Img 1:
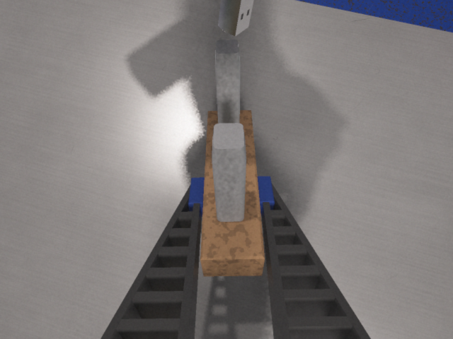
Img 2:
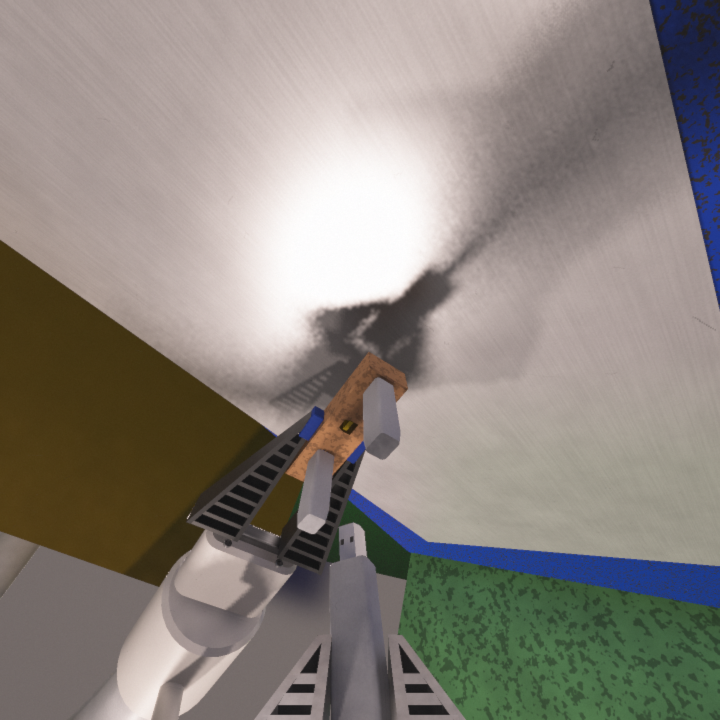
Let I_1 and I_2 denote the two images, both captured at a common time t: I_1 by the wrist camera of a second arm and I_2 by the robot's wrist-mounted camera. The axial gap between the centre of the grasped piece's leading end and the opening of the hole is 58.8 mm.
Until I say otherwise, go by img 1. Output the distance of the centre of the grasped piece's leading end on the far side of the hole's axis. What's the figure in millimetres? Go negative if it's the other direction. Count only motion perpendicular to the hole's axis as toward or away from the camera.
2.7
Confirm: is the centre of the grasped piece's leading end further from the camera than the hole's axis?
yes
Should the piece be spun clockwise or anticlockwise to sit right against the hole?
anticlockwise
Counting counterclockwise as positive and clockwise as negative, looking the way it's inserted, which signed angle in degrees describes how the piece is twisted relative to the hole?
-34°
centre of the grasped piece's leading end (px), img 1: [232, 27]
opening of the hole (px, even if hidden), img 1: [229, 158]
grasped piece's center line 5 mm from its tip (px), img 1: [234, 12]
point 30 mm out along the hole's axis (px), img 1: [228, 105]
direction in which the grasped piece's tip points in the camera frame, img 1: [-0.13, 0.60, 0.79]
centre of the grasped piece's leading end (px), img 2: [350, 528]
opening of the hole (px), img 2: [348, 426]
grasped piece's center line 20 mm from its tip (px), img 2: [354, 593]
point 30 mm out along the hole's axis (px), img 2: [345, 470]
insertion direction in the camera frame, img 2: [0.01, -0.45, 0.89]
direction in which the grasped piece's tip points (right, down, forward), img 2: [-0.09, -0.57, 0.82]
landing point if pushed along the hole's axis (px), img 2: [353, 424]
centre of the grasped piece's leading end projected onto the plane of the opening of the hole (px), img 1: [233, 154]
